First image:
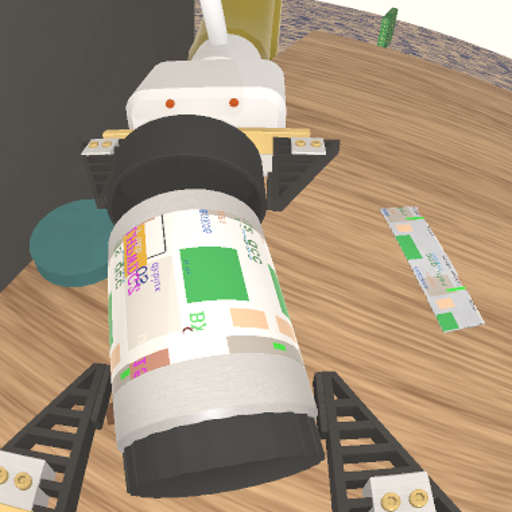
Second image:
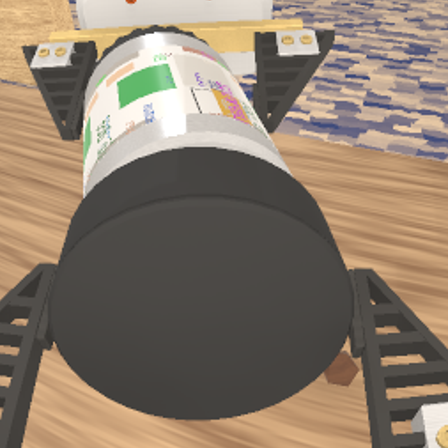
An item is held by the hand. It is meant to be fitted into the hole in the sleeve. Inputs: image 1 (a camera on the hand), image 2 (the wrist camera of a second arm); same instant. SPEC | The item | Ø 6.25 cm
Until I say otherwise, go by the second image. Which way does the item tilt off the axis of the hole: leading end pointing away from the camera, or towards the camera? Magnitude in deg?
6° away
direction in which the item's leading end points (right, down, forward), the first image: [-0.21, -0.76, 0.61]
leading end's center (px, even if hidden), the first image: (185, 243)
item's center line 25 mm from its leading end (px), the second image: (182, 182)
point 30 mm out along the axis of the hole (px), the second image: (195, 206)
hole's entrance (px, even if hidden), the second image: (198, 267)
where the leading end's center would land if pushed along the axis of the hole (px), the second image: (198, 267)
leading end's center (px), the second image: (196, 231)
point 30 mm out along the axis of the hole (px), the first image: (184, 273)
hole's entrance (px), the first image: (186, 212)
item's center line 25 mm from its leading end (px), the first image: (193, 295)
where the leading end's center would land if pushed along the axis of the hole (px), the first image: (186, 212)

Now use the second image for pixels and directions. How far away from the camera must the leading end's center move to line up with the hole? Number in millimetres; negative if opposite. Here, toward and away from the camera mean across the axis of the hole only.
0.0
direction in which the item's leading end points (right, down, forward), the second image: [0.26, 0.46, -0.85]

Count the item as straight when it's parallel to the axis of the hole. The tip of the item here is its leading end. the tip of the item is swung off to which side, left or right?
right

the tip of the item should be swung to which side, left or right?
left

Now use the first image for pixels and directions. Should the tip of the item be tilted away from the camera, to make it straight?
No
